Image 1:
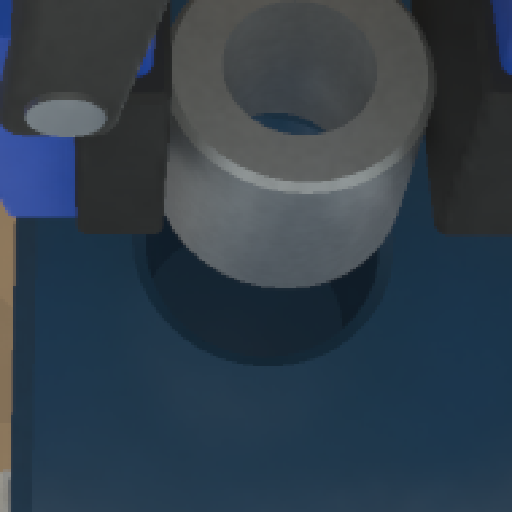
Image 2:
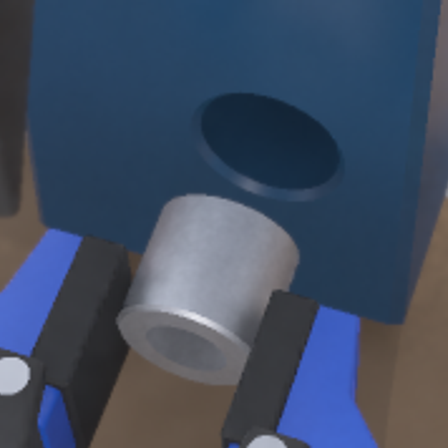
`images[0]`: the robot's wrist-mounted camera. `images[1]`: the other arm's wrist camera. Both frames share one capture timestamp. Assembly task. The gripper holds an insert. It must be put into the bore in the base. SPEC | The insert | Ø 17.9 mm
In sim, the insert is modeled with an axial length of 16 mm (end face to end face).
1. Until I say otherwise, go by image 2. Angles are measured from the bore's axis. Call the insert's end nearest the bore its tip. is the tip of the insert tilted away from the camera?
no
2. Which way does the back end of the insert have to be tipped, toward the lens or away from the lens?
Toward the lens
